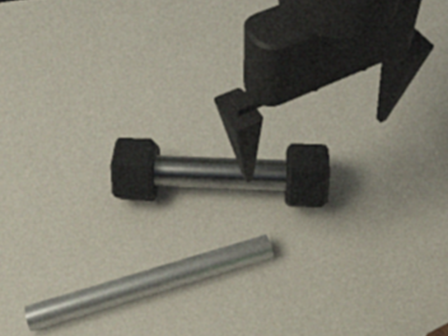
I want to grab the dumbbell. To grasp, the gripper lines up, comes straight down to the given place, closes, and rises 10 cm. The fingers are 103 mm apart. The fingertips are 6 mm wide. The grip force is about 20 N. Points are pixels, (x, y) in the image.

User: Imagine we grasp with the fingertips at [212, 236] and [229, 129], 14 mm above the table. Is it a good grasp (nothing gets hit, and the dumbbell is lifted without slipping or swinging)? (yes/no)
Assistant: yes
